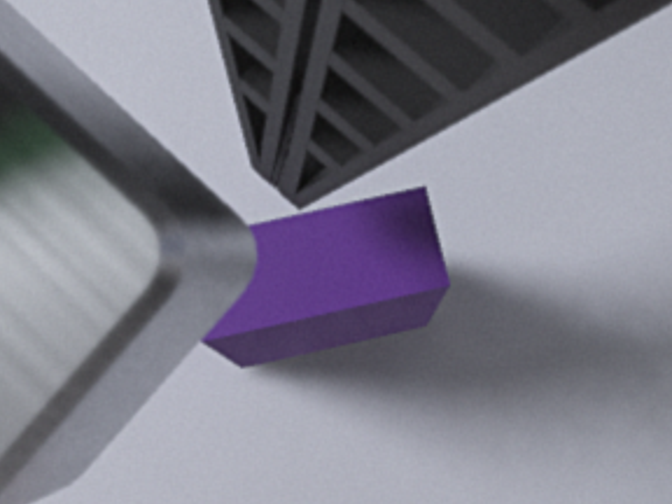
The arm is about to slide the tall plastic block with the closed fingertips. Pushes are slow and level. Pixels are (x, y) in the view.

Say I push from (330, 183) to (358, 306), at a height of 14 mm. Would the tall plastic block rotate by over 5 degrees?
Yes.
